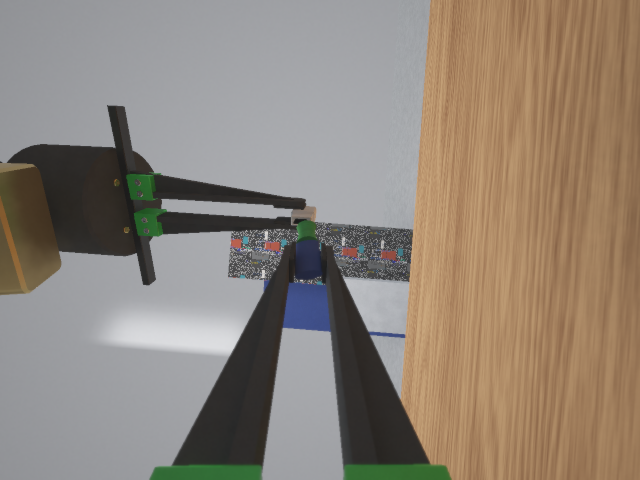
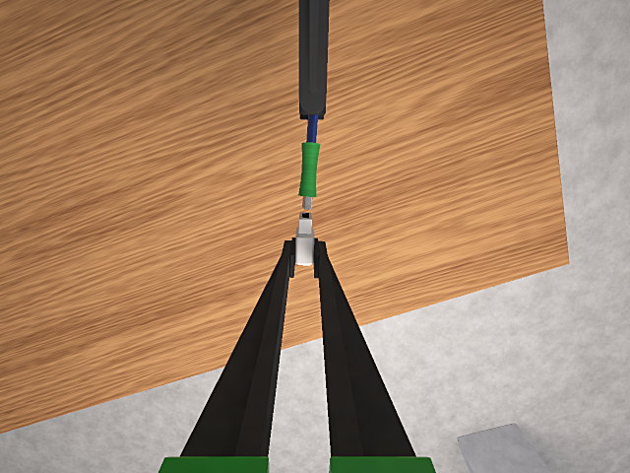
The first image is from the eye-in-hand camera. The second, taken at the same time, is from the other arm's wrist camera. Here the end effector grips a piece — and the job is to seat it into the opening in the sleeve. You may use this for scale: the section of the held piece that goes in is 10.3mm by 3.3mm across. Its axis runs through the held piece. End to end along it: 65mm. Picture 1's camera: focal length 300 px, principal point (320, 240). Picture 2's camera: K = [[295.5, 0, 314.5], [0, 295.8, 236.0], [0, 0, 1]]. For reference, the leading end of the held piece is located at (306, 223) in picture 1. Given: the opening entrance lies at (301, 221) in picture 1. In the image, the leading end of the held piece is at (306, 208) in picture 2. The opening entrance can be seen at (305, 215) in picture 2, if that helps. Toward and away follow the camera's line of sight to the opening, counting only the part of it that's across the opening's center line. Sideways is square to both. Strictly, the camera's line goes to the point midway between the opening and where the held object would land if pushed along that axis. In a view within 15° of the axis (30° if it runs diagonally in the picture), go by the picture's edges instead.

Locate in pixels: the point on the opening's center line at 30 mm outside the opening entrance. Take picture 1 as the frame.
(294, 237)
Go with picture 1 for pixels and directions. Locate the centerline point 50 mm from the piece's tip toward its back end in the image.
(307, 259)
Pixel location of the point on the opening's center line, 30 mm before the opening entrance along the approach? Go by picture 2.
(307, 152)
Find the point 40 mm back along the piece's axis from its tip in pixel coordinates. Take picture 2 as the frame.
(312, 125)
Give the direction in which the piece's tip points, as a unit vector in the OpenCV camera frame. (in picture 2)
[-0.08, 0.98, 0.19]
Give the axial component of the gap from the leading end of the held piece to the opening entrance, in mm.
3 mm
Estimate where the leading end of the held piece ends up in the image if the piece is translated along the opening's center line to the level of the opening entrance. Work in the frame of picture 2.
(306, 213)
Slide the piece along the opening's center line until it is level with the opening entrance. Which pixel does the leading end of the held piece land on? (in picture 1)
(306, 222)
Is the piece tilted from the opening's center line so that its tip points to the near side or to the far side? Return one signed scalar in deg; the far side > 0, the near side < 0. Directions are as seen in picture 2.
-7
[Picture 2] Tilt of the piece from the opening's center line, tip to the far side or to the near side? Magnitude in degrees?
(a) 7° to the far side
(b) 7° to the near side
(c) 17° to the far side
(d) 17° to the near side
b
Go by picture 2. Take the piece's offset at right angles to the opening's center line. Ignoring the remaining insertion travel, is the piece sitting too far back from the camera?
Yes.
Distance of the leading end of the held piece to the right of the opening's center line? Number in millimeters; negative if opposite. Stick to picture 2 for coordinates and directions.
0
